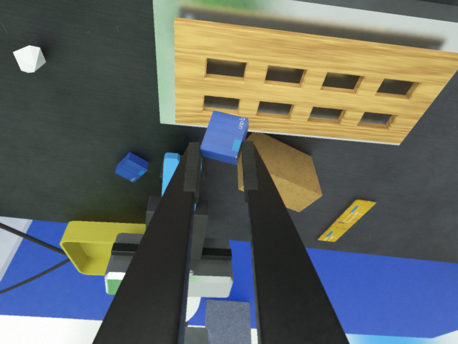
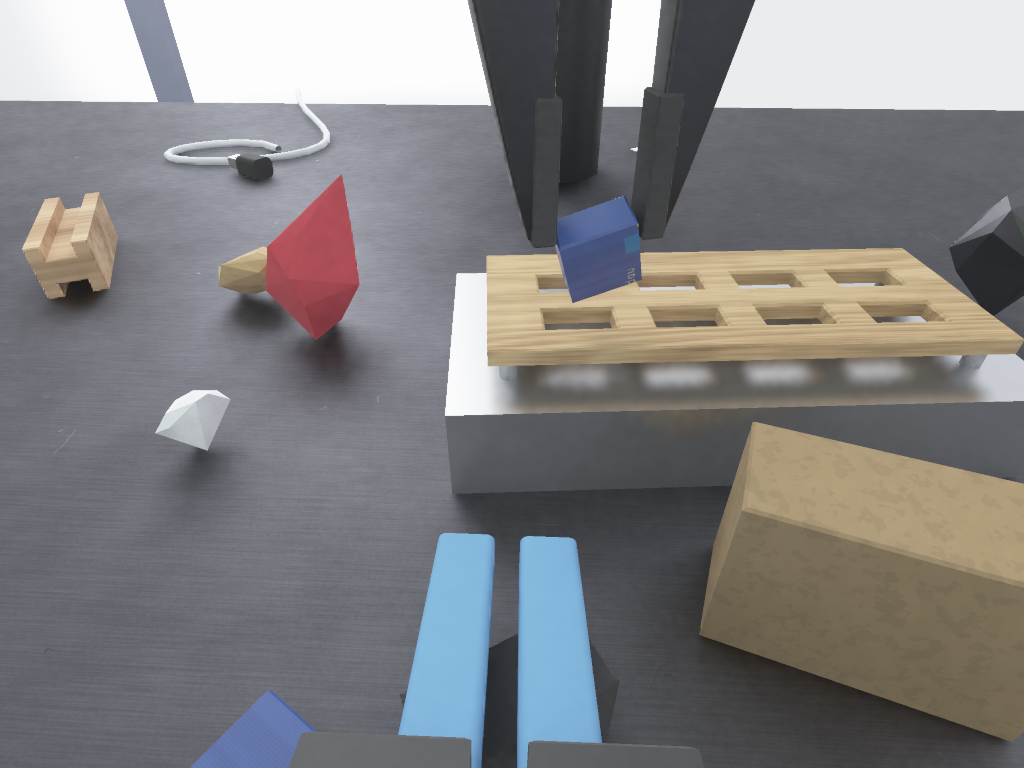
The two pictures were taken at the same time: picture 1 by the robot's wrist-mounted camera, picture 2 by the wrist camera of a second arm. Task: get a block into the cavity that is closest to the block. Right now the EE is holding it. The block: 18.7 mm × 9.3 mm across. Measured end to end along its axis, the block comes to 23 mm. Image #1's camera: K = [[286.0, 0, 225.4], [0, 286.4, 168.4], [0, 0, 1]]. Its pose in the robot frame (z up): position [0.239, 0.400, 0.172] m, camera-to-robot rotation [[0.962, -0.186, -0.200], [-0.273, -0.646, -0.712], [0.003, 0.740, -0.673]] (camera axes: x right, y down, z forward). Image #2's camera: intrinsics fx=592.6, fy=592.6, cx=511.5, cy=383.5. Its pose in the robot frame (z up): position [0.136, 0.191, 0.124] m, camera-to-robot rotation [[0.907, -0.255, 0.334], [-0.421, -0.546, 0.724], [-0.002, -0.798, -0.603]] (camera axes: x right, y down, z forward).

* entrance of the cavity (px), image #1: (221, 105)
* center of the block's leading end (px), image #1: (231, 118)
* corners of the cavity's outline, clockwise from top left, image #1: (204, 96), (240, 99), (237, 115), (203, 111)
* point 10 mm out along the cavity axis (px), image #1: (221, 117)
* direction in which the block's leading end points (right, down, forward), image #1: [0.29, -0.91, 0.29]
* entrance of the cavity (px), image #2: (579, 317)
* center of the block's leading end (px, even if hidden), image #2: (601, 279)
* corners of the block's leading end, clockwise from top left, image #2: (565, 278), (628, 256), (639, 280), (574, 302)
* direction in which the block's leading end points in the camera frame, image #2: [0.23, 0.43, 0.87]
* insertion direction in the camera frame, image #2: [0.00, 0.80, 0.60]
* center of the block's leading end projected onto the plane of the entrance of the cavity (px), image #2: (598, 316)
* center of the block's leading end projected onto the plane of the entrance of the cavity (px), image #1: (231, 105)
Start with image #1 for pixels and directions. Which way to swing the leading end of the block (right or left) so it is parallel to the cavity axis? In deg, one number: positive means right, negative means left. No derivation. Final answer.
-17
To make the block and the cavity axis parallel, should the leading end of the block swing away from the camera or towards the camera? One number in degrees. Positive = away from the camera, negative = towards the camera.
24
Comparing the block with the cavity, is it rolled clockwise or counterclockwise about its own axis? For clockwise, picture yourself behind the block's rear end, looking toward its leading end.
counterclockwise
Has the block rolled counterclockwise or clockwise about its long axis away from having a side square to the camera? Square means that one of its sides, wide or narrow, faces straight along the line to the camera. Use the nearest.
counterclockwise
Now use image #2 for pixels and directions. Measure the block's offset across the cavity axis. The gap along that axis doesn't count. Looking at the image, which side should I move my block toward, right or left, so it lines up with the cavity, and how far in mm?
Left, 5 mm
